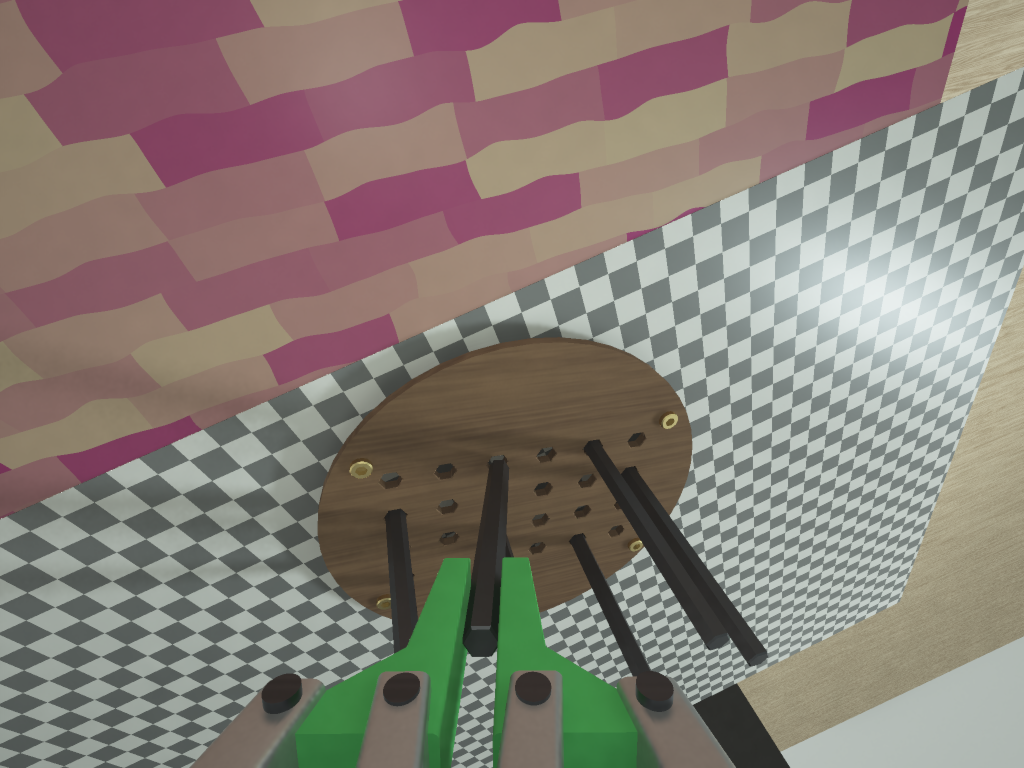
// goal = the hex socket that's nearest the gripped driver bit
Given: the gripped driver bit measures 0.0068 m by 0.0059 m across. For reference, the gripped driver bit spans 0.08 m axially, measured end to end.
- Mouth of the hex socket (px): [497, 463]
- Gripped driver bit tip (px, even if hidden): [499, 467]
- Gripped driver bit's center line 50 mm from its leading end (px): [491, 546]
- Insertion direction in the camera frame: [-0.27, -0.51, 0.81]
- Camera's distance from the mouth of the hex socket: 16.2 cm
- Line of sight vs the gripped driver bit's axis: 21°
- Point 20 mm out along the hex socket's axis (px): [513, 506]
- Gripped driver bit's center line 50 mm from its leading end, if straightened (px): [548, 602]
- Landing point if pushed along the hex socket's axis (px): [497, 462]
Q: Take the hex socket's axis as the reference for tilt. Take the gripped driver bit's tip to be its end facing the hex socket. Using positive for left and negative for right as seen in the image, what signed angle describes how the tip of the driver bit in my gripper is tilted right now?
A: -9°
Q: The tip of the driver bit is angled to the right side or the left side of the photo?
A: It is angled to the right side.
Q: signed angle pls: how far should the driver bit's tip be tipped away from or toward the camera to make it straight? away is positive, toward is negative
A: -26°
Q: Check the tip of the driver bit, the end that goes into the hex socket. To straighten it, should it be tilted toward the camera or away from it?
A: Toward the camera
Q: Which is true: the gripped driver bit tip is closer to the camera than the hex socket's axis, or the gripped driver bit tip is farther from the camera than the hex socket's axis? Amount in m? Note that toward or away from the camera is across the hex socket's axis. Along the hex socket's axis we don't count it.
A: 0.000 m
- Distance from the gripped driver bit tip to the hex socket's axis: 0.000 m
